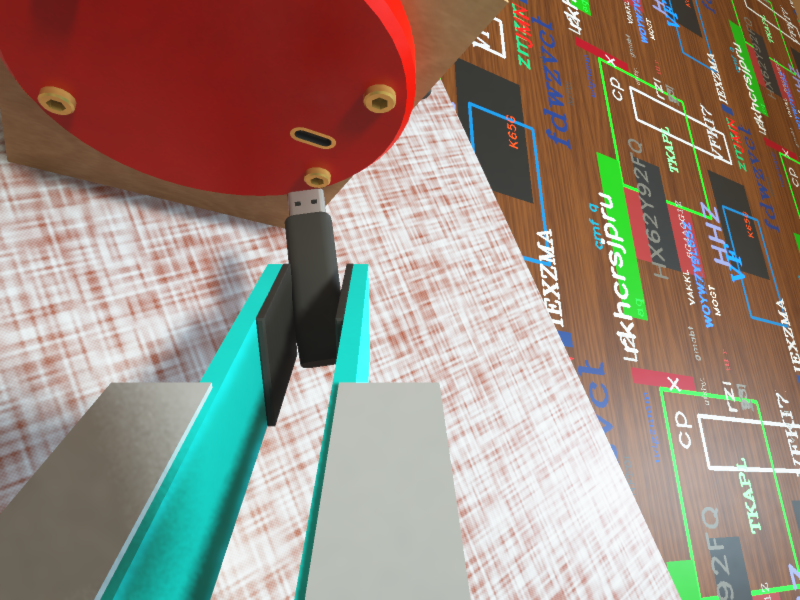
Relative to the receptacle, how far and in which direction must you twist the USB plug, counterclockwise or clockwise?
Twist it 30° clockwise.
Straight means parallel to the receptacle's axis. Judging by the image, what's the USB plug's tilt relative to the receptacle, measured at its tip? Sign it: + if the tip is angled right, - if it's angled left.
-9°
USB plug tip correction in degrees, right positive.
9
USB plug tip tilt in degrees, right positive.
-9
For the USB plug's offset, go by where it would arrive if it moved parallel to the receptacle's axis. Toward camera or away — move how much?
3 mm toward the camera.
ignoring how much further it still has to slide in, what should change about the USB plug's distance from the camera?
make it closer
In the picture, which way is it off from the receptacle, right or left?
left
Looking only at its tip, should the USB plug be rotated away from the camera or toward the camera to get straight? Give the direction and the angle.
Away from the camera, 3°
